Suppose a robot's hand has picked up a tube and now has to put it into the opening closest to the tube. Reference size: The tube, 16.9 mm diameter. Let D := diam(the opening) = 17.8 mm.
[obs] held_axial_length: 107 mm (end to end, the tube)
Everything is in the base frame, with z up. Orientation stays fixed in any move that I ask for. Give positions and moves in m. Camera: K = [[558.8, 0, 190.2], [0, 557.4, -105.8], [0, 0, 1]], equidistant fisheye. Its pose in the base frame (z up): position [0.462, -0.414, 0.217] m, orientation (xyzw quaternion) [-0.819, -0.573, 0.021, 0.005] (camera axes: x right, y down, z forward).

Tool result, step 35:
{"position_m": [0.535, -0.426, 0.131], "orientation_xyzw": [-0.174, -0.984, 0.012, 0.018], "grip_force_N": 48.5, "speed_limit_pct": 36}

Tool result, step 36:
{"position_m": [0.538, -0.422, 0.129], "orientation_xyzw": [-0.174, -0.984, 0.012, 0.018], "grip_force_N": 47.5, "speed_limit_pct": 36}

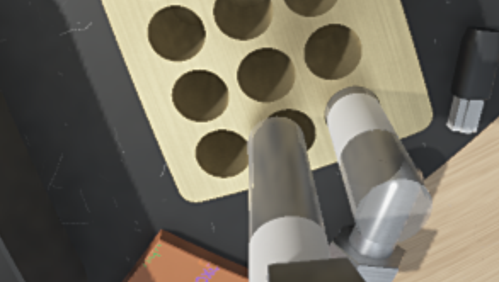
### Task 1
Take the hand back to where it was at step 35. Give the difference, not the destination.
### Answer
[-0.003, -0.004, 0.002]
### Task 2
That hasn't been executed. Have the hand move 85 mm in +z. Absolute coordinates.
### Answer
[0.538, -0.422, 0.214]
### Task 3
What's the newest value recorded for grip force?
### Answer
47.5 N
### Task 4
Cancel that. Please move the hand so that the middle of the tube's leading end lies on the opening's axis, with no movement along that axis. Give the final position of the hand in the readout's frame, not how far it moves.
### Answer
[0.539, -0.418, 0.129]
